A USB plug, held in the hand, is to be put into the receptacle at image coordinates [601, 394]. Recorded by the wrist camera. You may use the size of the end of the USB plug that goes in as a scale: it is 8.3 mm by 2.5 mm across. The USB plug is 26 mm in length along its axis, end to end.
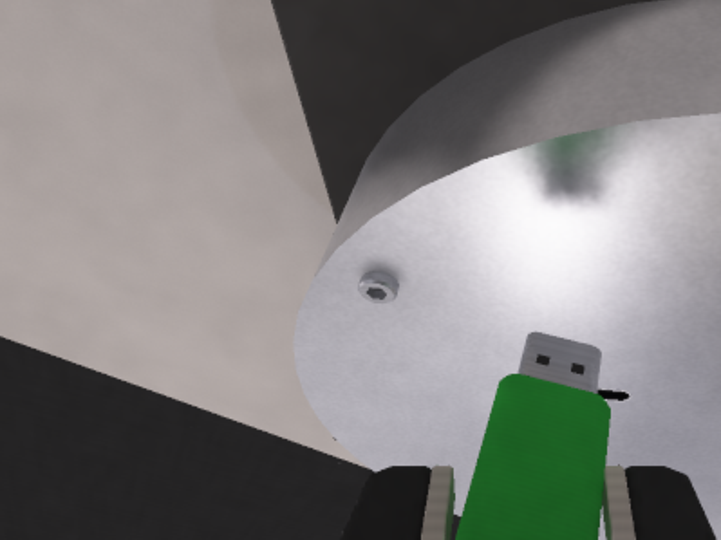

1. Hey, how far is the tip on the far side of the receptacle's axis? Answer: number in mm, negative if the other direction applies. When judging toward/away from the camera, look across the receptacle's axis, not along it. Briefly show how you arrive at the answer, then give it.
Tip at (564, 344), receptacle at (601, 394)
Gap along the axis ≈ 10.6 mm
Pushed straight in, it lands at (567, 263)
Its miss has a component of 127.0 px towards the camera
Scale that way ≈ 3.97 px/mm
Offset = 127.0 / 3.97 = 32.0 mm
So: -32.0
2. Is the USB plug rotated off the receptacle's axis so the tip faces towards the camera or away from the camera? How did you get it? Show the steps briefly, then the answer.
Tip at (564, 344)
10 mm back along its center line: (547, 435)
If it were straight, that would be at (560, 442)
The difference has a component of 4.9 px towards the camera
At about 4.73 px/mm, that's 4.9 / 4.73 = 1.0 mm
Its rear end leans asin(1.0 / 10) = 6° that way, so its tip points away from the camera
So: Away
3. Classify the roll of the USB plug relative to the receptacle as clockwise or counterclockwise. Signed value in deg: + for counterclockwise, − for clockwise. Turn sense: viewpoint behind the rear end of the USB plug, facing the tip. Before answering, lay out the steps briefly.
Across its tip, its midline runs from (527, 335) to (601, 353)
Matched to the receptacle, that would run from (527, 336) to (601, 351)
So it's rolled about 4° clockwise
So: -4
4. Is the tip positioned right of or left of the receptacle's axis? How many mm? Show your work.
Tip at (564, 344), receptacle at (601, 394)
Gap along the axis ≈ 10.6 mm
Pushed straight in, it lands at (567, 263)
Its miss has a component of 34.1 px left
Scale that way ≈ 7.2 px/mm
Offset = 34.1 / 7.2 = 4.7 mm
So: Left, 4.7 mm
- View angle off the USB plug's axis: 55°
